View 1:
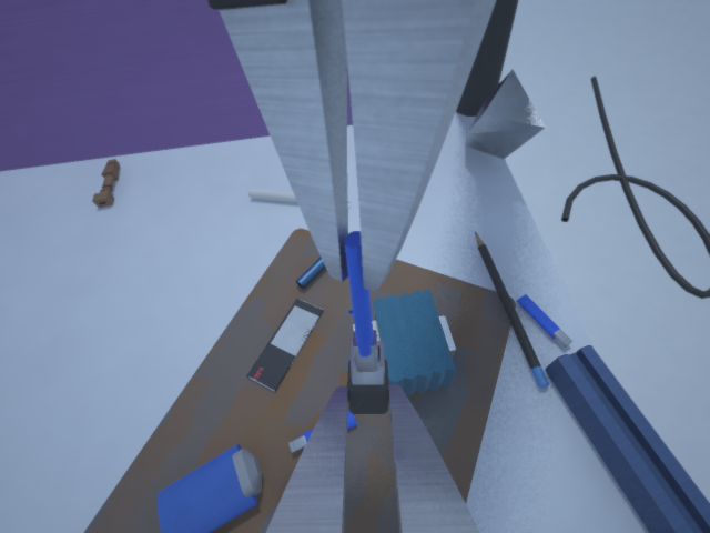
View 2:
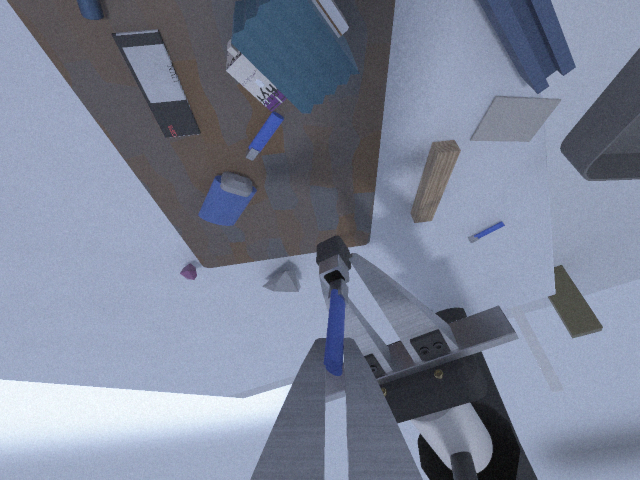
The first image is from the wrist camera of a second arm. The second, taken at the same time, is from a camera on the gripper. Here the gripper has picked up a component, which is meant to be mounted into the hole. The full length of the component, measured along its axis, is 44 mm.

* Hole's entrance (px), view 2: (334, 278)
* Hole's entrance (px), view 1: (367, 353)
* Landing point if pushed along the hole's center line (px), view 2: (339, 284)
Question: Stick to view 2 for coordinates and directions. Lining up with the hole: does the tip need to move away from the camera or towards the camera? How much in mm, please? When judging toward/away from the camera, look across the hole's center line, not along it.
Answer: 4.1 mm towards
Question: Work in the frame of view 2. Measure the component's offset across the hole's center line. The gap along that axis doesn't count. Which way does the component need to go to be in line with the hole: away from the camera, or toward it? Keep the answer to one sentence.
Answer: It needs to go toward the camera.
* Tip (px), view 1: (367, 363)
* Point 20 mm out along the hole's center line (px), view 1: (366, 307)
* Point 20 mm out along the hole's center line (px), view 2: (335, 310)
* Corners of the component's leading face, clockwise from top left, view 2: (328, 282), (342, 277), (349, 288), (335, 293)
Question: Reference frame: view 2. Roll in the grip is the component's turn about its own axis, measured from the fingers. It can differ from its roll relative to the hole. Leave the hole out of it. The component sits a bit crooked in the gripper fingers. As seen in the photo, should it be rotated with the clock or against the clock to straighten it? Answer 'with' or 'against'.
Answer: with
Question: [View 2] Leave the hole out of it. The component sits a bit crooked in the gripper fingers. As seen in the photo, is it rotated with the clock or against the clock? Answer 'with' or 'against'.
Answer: against
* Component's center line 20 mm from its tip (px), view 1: (362, 313)
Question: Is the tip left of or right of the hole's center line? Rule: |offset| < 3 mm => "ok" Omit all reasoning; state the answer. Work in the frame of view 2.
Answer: ok
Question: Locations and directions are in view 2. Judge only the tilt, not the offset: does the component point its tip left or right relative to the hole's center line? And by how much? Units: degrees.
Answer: 5° right
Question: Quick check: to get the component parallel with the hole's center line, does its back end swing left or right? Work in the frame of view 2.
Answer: Right
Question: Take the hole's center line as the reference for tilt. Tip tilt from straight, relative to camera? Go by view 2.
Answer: 2° away from the camera.
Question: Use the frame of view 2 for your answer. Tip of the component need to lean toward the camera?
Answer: Yes
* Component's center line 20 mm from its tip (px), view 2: (336, 317)
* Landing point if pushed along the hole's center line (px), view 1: (367, 364)
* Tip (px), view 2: (339, 285)
